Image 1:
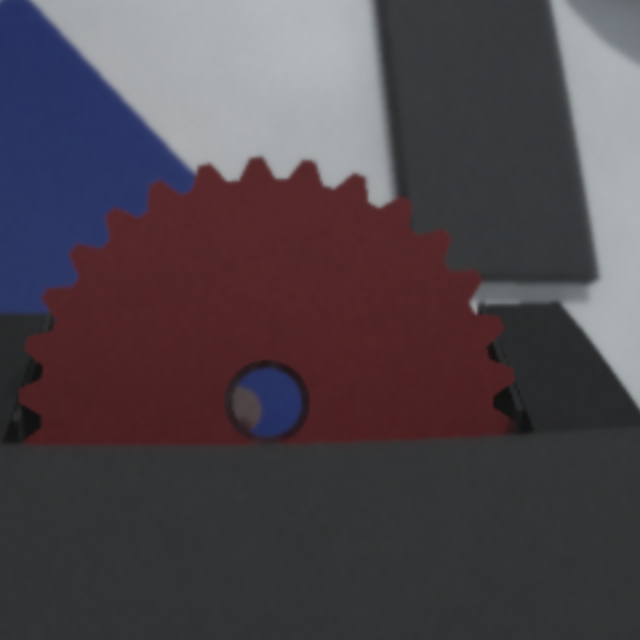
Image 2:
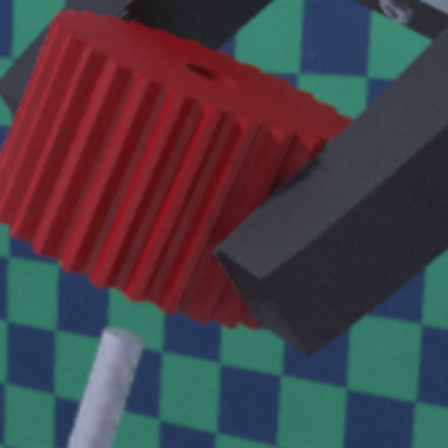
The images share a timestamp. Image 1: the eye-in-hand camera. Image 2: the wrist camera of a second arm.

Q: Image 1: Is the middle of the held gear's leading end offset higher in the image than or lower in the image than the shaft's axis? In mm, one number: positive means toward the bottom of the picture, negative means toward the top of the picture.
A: -1

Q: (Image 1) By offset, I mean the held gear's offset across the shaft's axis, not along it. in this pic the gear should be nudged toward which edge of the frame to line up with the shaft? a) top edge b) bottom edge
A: b

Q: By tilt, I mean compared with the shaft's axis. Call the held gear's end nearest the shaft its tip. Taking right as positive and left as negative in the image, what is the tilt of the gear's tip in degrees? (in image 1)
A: 8°

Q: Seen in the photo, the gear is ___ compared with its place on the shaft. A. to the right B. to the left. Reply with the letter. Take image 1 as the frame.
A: A

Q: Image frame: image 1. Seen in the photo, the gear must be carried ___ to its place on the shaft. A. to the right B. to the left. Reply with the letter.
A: B

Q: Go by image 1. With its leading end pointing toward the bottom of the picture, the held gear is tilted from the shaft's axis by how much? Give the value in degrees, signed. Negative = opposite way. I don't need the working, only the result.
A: -1

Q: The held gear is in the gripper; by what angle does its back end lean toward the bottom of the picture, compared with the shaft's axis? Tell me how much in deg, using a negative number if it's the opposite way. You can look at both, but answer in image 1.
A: +1
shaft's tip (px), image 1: (237, 410)
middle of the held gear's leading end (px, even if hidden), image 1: (267, 402)
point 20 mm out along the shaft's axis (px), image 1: (261, 408)
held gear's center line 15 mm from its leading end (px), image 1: (267, 402)
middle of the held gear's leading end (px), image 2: (136, 251)
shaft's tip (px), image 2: (124, 334)
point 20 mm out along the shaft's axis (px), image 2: (172, 183)
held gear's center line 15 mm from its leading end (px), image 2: (183, 141)
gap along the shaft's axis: 10 mm
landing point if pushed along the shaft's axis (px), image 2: (111, 329)
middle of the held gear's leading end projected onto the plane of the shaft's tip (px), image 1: (254, 404)

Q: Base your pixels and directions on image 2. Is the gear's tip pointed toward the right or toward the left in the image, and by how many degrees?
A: Toward the left, 6°

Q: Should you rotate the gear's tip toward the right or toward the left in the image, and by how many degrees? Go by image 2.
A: Toward the right, 6°
